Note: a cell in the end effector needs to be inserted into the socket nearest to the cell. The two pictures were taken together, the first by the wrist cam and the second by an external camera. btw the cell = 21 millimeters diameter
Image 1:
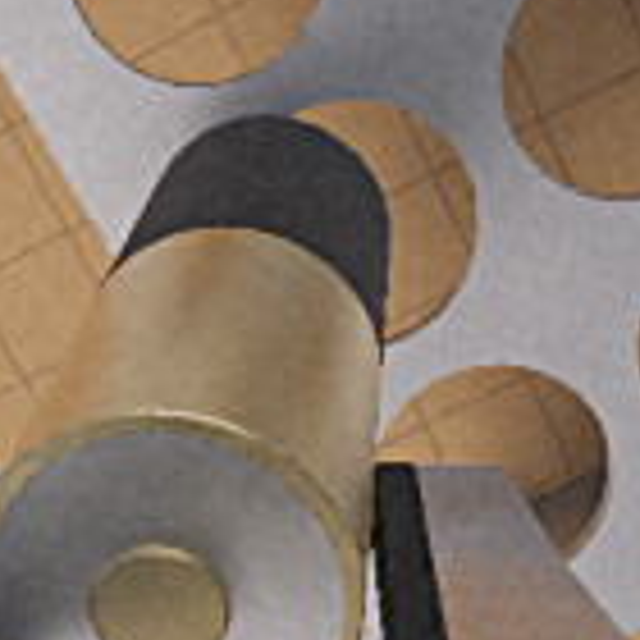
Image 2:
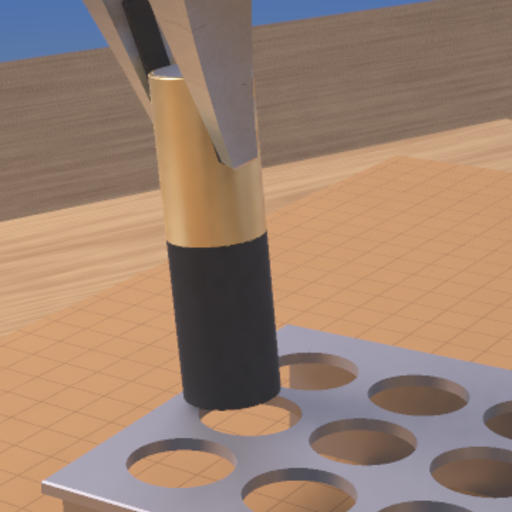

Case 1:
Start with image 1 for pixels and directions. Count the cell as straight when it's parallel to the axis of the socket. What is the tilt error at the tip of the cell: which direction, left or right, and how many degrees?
Right, 5°

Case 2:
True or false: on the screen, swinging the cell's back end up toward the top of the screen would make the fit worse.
False

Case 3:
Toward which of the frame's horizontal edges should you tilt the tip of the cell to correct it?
Toward the bottom edge

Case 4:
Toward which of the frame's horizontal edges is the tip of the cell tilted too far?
Toward the top edge

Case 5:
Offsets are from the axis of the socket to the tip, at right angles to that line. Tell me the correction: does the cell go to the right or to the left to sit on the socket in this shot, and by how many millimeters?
To the right, 7.2 millimeters

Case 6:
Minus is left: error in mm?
-7.2 mm

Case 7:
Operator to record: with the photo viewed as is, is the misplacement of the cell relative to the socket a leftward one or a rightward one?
Leftward
